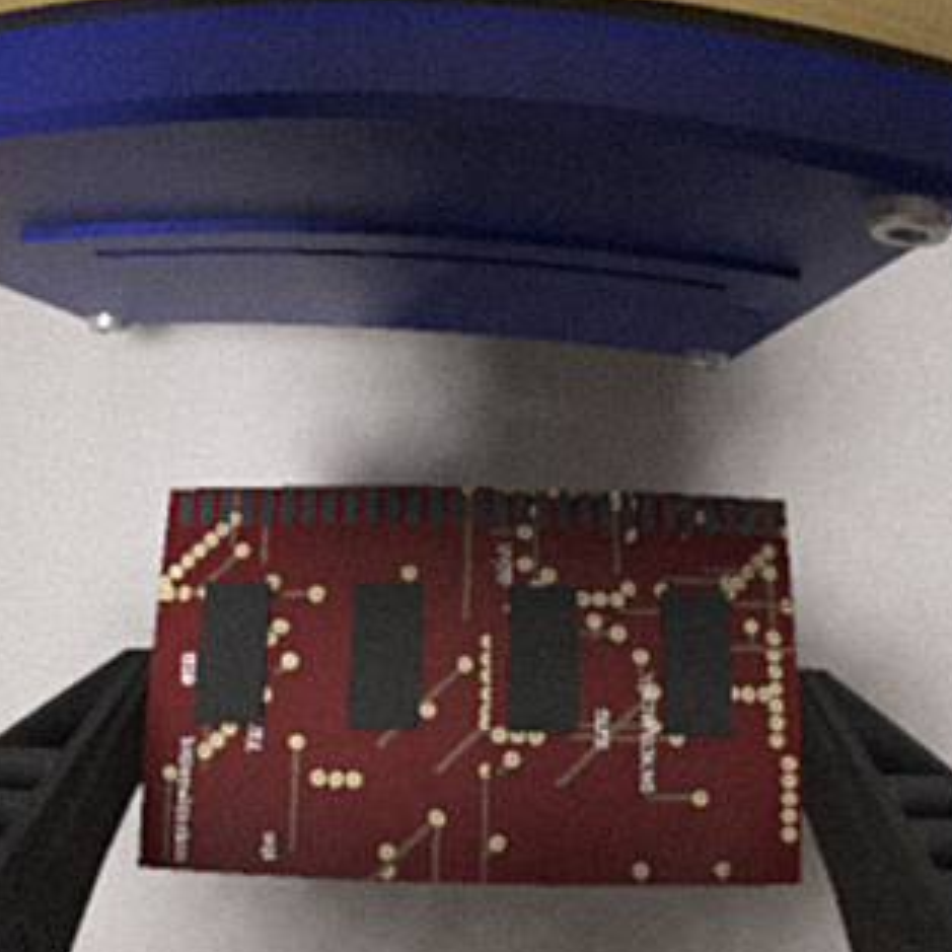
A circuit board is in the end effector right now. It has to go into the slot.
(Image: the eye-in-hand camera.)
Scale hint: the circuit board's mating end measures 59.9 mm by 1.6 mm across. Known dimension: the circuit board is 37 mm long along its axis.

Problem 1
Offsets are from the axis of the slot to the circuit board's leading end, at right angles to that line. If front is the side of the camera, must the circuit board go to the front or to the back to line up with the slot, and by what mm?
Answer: To the front, 3.0 mm.

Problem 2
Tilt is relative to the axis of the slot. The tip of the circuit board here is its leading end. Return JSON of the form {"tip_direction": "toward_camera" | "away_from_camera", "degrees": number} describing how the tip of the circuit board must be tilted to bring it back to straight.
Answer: {"tip_direction": "toward_camera", "degrees": 22}

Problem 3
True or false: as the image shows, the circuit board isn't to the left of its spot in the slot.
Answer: True

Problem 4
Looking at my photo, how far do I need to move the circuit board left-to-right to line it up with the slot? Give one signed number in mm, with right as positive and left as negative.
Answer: -9.1 mm

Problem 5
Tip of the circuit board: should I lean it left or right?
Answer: Right.
